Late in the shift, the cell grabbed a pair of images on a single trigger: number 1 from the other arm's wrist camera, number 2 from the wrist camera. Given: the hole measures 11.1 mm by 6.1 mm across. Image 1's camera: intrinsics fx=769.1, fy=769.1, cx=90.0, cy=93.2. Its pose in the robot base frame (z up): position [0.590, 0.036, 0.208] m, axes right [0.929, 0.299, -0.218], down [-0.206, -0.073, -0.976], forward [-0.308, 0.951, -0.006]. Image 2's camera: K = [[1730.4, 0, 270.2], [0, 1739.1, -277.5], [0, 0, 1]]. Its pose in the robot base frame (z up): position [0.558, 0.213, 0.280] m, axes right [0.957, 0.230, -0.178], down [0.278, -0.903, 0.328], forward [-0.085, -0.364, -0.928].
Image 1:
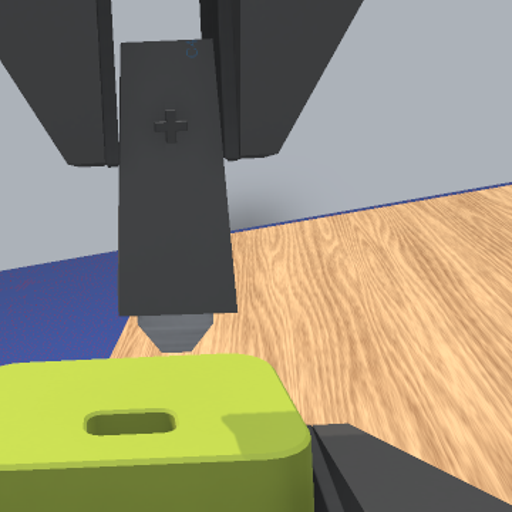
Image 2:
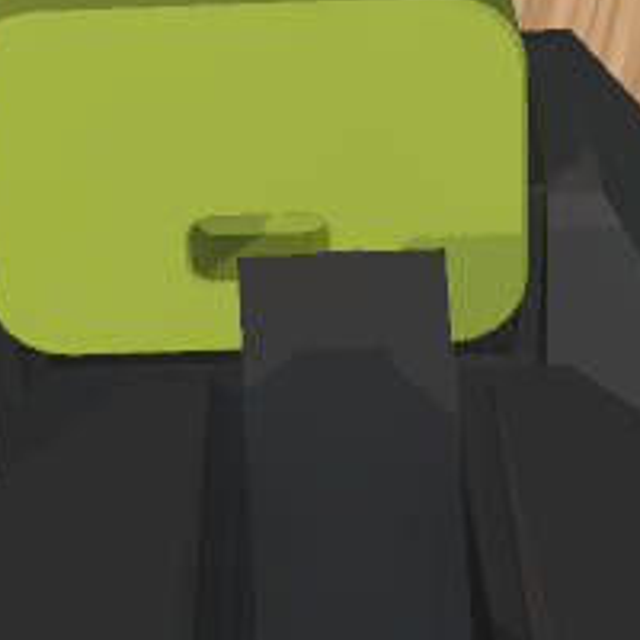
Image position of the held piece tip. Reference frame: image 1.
(176, 349)
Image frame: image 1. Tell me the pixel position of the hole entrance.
(130, 421)
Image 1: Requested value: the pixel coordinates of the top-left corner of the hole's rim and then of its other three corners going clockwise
(87, 412), (173, 408), (177, 430), (85, 434)
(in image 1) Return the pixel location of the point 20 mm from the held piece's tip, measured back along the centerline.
(170, 196)
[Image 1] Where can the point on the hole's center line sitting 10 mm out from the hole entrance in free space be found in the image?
(126, 341)
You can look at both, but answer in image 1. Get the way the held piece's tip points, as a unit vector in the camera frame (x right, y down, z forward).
[0.04, 1.00, 0.03]
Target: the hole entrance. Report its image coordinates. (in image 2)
(259, 250)
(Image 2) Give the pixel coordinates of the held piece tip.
(340, 261)
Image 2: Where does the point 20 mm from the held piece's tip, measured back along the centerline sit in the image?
(352, 462)
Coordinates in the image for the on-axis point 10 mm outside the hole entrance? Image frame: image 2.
(257, 336)
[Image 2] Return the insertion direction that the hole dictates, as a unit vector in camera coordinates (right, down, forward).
[0.01, -0.34, 0.94]
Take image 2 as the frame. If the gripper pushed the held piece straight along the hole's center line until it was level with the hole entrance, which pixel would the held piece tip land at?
(338, 203)
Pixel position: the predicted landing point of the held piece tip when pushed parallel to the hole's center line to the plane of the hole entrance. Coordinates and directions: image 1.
(178, 404)
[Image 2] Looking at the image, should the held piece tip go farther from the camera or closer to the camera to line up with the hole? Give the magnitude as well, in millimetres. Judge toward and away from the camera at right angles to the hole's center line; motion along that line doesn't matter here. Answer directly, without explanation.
4.4 mm farther
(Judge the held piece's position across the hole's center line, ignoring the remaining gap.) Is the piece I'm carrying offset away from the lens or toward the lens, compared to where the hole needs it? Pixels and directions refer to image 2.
It's offset toward the lens.
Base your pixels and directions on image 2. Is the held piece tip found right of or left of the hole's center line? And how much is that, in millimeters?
6.2 mm right
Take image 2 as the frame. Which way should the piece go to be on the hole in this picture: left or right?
left
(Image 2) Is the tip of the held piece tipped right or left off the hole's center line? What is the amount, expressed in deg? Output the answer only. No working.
0.8° left
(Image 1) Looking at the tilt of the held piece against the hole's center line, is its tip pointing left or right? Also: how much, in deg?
0.8° left
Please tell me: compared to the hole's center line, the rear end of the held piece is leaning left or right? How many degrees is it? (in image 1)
0.8° right
